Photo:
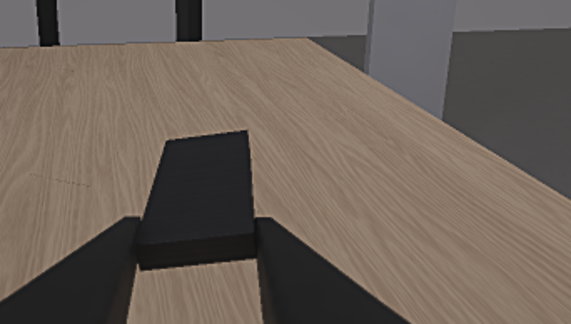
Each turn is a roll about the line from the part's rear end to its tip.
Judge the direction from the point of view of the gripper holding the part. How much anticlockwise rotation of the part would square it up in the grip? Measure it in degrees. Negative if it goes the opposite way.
-8
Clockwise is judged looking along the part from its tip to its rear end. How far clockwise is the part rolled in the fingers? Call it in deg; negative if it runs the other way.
8
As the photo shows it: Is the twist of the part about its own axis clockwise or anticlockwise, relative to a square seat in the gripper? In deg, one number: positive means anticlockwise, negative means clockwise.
8
